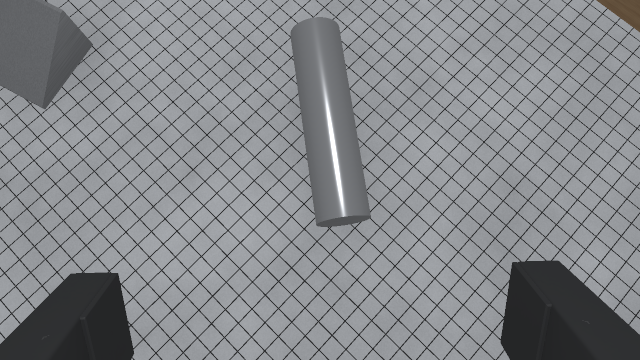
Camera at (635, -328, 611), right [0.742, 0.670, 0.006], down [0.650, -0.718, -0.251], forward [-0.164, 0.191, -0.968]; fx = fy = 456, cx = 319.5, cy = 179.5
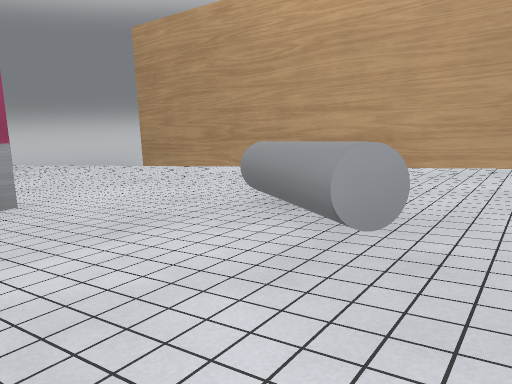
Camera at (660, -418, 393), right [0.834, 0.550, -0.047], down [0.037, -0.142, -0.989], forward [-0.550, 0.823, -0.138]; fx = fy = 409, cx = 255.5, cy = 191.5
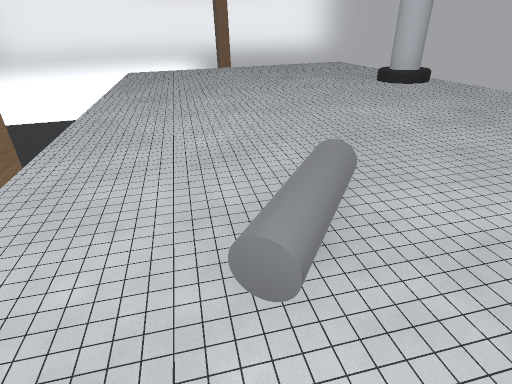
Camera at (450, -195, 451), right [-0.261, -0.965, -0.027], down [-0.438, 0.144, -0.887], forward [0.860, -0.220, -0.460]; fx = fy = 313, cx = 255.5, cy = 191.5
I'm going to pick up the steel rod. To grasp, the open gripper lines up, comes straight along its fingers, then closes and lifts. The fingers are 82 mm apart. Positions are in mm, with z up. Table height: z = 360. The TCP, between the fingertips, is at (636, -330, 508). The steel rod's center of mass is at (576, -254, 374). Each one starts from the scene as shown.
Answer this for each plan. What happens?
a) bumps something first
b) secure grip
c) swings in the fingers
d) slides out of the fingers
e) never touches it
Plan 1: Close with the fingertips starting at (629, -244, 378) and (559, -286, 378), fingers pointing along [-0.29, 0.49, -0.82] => c
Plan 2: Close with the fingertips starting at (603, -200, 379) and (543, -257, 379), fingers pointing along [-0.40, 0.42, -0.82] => b
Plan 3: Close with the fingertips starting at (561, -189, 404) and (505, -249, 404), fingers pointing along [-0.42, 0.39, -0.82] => e
